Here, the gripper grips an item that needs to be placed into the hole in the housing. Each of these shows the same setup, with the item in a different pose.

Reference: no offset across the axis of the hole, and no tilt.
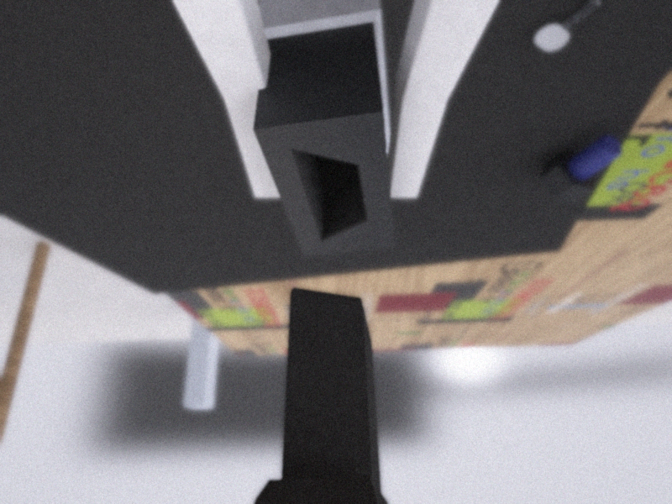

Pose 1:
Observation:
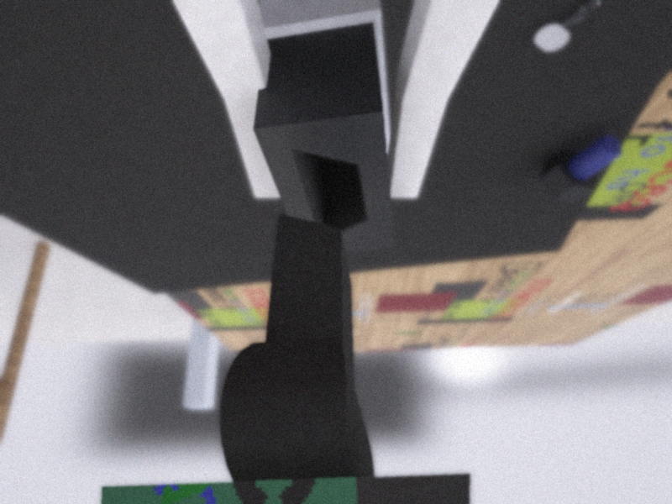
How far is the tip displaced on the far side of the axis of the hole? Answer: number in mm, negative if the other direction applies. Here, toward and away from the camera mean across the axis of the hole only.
1.8

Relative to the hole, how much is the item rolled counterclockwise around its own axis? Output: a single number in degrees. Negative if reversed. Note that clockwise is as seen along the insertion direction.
-1.0

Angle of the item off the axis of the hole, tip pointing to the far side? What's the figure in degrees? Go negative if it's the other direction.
4.4
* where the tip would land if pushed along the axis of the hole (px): (321, 204)
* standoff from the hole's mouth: 11.7 mm

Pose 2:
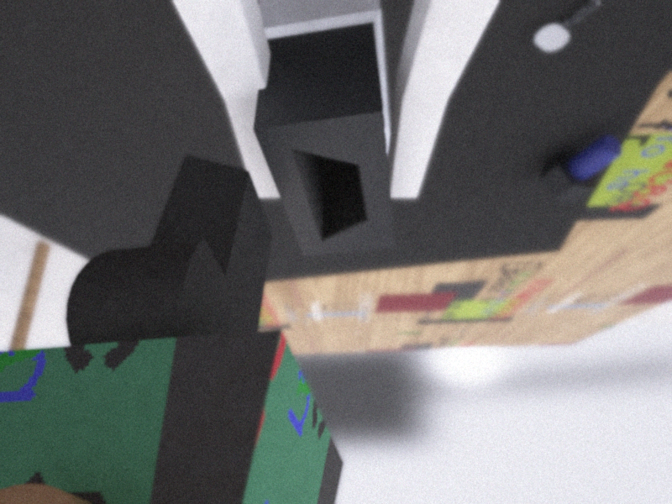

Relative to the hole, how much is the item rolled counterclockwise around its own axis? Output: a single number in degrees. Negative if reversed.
0.0

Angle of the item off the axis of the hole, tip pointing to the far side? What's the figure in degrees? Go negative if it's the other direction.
7.6
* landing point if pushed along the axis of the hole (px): (239, 194)
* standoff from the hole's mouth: 2.3 mm

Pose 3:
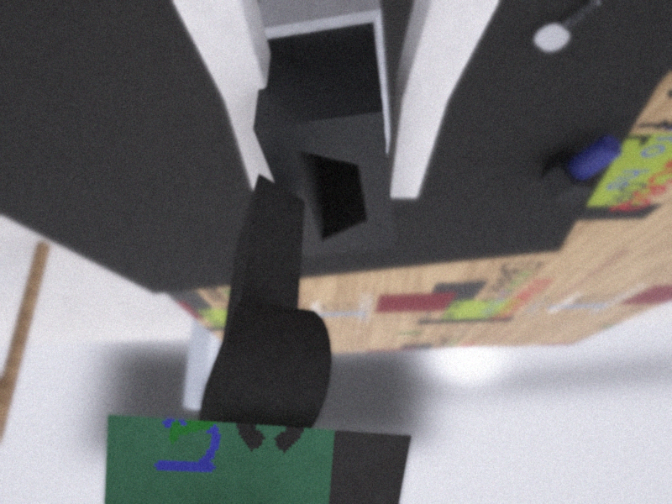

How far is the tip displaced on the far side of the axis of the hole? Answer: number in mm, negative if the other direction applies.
2.7

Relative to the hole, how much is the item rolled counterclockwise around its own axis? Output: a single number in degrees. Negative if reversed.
-28.2

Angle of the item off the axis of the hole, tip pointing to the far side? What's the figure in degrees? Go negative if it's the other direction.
-4.6
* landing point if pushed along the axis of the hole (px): (271, 205)
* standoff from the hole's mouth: 2.7 mm

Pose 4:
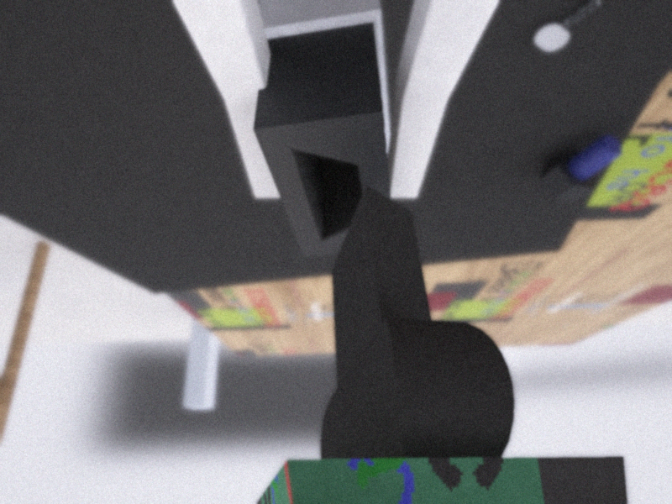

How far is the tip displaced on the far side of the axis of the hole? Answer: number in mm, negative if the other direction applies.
-0.6

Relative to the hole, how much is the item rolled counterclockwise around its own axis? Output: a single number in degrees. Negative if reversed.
-21.7

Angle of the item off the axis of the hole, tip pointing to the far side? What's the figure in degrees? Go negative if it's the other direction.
0.4
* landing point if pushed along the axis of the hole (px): (368, 194)
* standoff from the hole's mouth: 8.8 mm

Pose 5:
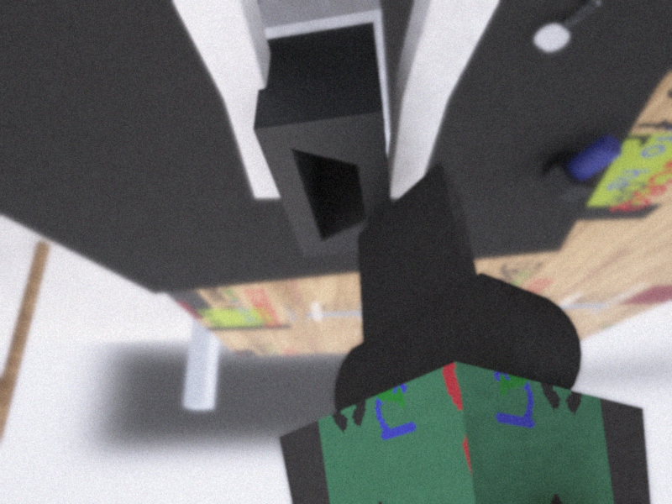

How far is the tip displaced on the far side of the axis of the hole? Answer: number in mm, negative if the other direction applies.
4.0

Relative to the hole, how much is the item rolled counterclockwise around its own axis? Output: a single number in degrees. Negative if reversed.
-41.4

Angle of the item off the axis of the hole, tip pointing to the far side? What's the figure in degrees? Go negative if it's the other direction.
0.2
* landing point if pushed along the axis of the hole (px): (413, 205)
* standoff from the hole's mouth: 0.9 mm
